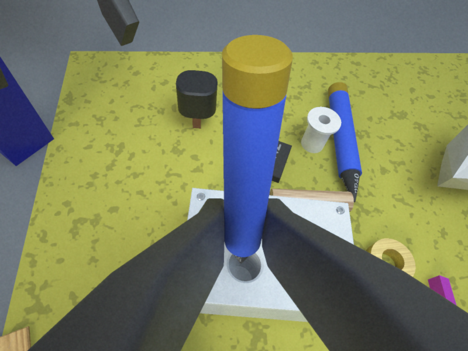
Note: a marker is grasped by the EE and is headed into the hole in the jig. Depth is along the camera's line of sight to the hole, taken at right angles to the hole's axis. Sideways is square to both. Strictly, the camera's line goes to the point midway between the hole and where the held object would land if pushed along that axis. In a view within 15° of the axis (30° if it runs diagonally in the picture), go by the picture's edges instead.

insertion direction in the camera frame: [-0.09, 0.51, 0.85]
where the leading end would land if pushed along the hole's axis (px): (240, 263)
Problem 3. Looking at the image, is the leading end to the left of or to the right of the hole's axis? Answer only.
left
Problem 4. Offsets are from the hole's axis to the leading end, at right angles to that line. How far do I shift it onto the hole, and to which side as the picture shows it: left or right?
2.3 mm to the right
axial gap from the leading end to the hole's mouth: 3.0 mm
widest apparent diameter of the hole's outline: 34 px
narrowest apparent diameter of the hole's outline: 32 px
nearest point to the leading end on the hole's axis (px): (245, 262)
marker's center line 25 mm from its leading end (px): (243, 236)
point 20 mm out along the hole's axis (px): (250, 251)
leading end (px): (240, 261)
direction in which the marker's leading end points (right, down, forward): [-0.02, 0.64, 0.76]
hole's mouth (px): (245, 263)
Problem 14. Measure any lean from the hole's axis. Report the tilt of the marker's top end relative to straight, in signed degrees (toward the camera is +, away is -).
-7°
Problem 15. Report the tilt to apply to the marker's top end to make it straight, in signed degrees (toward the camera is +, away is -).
+7°
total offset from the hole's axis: 2.4 mm
